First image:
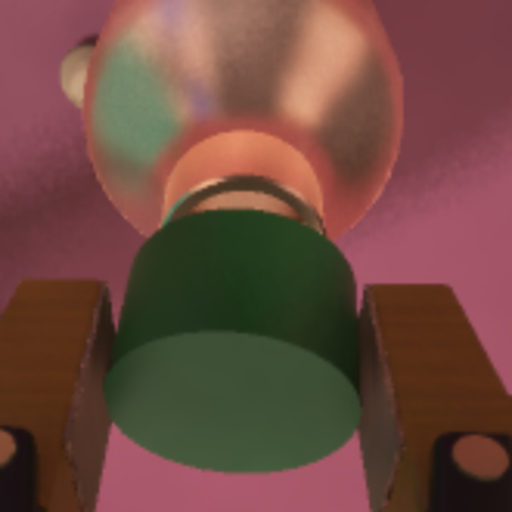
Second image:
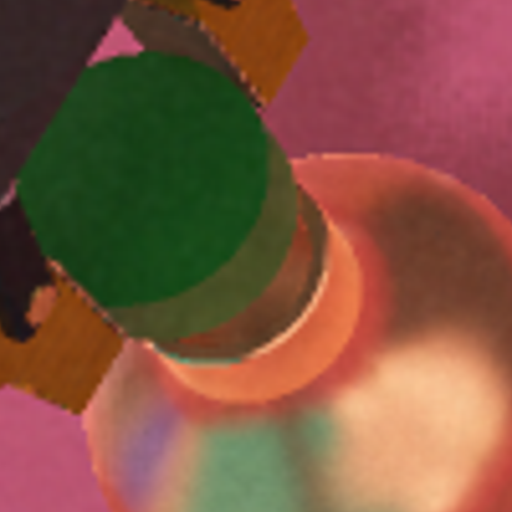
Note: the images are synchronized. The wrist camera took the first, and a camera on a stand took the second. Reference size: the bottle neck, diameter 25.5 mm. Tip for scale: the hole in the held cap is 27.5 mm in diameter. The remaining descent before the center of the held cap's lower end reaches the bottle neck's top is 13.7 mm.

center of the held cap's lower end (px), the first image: (242, 294)
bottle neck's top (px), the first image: (242, 253)
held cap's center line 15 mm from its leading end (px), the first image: (233, 385)
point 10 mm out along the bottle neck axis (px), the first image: (242, 294)
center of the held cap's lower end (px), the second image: (169, 217)
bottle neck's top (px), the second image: (225, 265)
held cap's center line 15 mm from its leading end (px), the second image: (142, 186)
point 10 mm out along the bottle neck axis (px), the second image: (200, 236)
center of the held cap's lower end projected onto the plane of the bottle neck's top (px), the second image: (205, 257)
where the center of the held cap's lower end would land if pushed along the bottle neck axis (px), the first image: (242, 236)

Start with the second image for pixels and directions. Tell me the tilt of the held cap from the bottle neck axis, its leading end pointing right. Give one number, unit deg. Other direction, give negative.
-7

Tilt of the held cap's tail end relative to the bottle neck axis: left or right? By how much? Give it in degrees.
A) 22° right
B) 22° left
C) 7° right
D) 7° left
C

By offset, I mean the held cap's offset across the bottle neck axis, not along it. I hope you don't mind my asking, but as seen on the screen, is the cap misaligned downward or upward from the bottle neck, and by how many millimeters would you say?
Upward, 1.0 mm

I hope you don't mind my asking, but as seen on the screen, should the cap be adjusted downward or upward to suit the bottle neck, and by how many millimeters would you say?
Downward, 1.0 mm

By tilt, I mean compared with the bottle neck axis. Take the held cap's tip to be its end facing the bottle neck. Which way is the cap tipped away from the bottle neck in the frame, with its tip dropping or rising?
rising

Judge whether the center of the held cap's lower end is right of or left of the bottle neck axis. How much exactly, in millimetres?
left, 2.7 mm

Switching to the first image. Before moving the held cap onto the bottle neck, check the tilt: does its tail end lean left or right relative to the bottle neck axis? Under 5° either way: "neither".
neither

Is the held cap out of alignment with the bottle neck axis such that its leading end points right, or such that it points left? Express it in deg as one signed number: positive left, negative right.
-4
